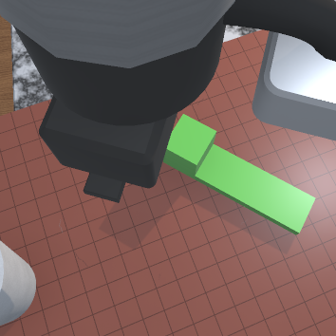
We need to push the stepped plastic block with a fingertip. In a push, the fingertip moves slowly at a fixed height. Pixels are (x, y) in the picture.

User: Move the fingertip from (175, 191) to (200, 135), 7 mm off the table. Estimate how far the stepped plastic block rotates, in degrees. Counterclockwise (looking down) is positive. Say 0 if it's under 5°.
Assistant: -38

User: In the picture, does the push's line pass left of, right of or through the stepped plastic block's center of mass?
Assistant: Left of it

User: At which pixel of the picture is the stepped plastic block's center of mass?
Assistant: (218, 165)

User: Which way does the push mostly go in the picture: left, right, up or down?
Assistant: up
